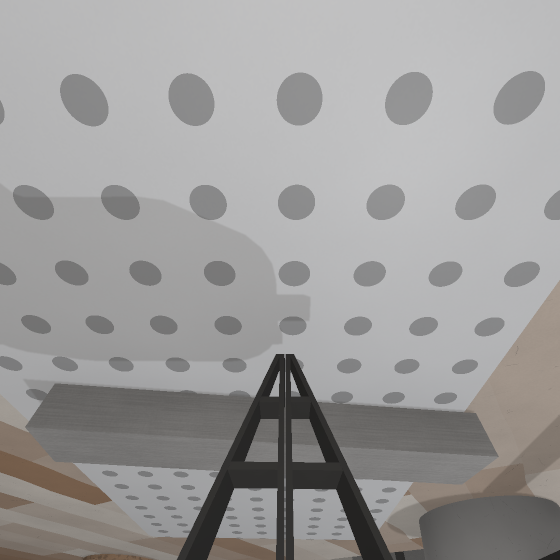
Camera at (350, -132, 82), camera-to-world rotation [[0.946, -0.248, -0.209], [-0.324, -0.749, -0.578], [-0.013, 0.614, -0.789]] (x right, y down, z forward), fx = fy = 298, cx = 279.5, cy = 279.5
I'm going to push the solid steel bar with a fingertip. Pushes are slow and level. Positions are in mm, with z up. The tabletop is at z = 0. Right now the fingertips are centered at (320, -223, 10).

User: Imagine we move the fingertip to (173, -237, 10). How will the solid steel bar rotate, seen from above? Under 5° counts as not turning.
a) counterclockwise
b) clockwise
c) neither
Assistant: a
